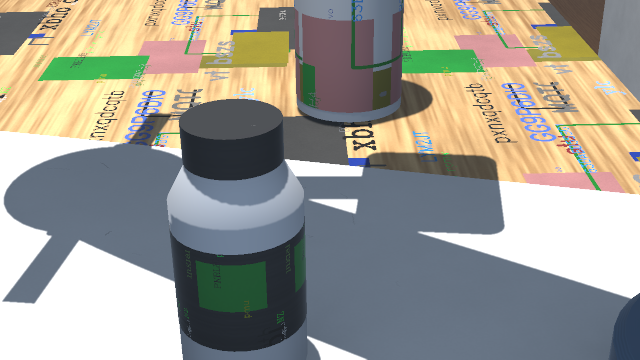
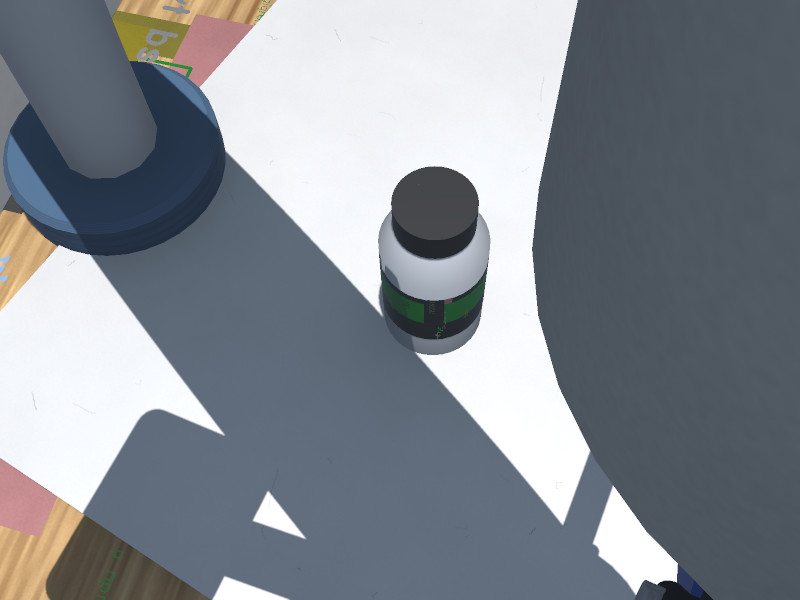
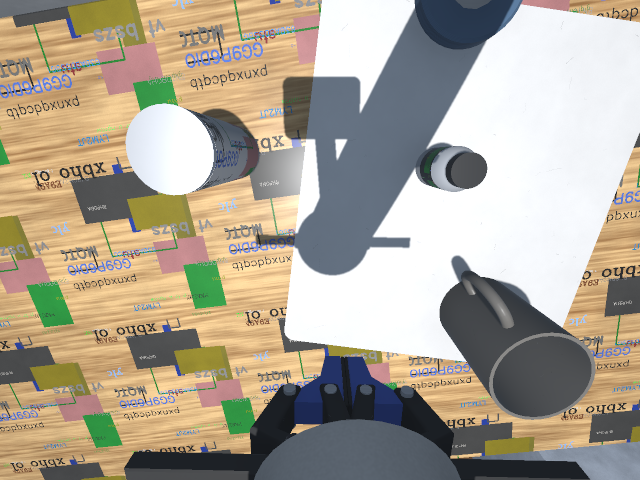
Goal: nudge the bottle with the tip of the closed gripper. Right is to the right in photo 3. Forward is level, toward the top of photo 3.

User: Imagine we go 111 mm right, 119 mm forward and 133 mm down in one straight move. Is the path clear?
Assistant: Yes
